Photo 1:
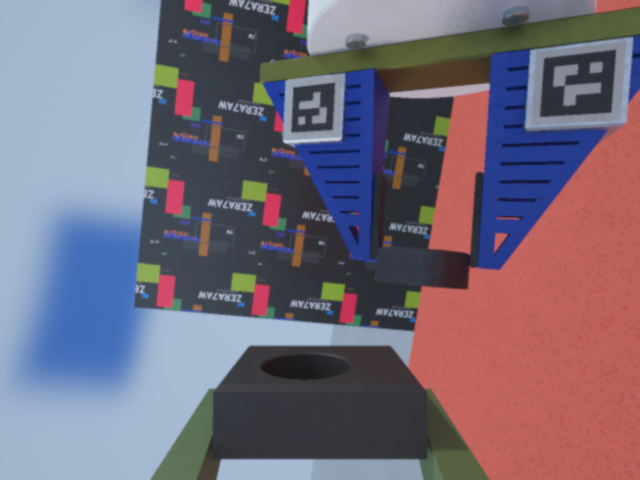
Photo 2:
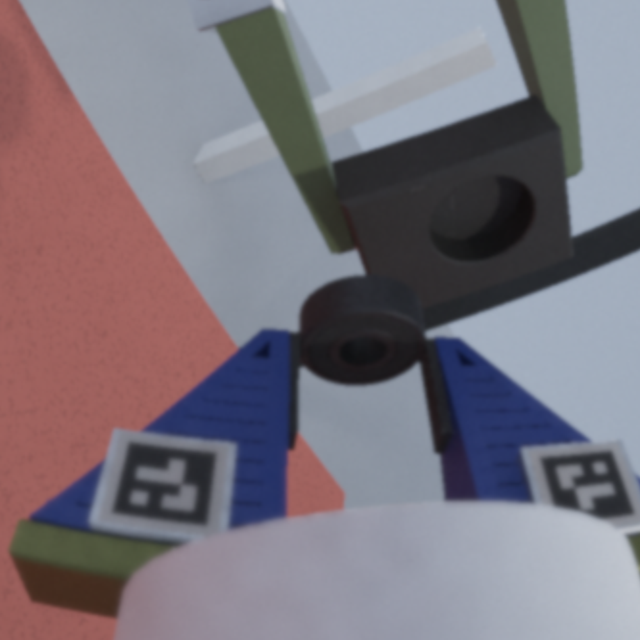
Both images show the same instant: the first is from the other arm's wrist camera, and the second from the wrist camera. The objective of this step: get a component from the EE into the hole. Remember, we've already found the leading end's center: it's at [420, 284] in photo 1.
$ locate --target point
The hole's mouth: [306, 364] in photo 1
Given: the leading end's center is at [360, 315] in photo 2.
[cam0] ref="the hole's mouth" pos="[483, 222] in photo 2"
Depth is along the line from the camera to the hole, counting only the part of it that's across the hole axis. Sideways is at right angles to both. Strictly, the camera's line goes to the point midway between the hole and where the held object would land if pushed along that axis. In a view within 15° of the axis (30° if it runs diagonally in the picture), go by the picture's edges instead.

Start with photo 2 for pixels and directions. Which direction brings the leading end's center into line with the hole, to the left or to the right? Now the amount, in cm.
right, 2.87 cm
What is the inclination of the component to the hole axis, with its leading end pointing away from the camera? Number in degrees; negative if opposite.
-2
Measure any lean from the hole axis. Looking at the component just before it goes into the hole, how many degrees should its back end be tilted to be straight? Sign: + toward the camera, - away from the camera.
+2°
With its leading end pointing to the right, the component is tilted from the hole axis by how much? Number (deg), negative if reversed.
+5
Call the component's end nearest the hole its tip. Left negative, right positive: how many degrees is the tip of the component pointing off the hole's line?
5°
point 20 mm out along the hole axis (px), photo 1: [306, 289]
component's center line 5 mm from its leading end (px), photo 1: [421, 264]
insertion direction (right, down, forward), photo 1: [0.00, 1.00, -0.04]
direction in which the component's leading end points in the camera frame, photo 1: [-0.08, 0.99, -0.07]
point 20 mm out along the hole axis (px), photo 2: [511, 285]
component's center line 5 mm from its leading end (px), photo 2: [362, 336]
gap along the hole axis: 2.17 cm
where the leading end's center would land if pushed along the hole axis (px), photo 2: [346, 241]
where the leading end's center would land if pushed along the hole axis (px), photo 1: [421, 372]
